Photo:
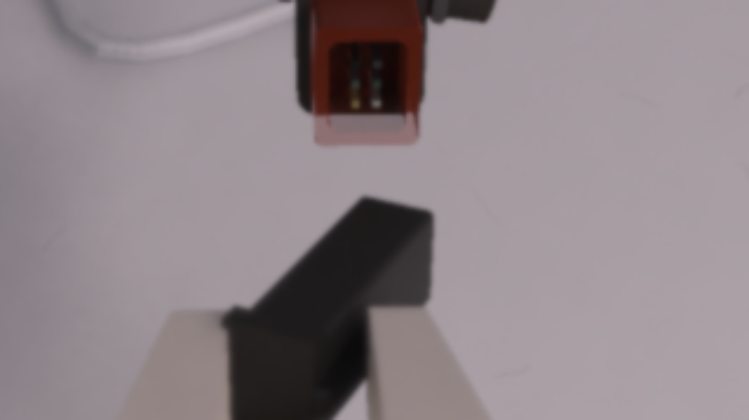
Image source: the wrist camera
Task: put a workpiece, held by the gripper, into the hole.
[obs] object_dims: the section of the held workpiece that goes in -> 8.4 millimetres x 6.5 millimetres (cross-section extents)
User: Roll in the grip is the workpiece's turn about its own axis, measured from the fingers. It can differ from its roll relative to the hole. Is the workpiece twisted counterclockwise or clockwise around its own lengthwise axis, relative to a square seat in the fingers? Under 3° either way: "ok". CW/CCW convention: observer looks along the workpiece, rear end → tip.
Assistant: ok
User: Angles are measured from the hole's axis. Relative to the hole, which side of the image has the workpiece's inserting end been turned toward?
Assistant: Right
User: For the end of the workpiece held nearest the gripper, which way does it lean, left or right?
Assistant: left
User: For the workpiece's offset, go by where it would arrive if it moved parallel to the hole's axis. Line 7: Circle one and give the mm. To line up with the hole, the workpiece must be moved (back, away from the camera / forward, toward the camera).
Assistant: Forward, toward the camera, 4.1 mm
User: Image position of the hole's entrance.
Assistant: (367, 88)
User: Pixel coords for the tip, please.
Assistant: (396, 247)
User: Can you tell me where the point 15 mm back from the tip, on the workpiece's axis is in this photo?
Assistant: (313, 340)
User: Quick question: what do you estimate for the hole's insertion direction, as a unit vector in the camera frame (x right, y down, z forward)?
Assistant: [-0.01, -0.50, 0.86]
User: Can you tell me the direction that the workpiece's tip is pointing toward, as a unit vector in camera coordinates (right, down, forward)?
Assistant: [0.46, -0.45, 0.77]
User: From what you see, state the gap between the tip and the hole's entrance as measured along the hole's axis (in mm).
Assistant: 22.7
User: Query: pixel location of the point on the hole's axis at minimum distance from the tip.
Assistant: (384, 204)
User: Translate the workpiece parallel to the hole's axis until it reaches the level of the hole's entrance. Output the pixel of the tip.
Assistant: (378, 126)
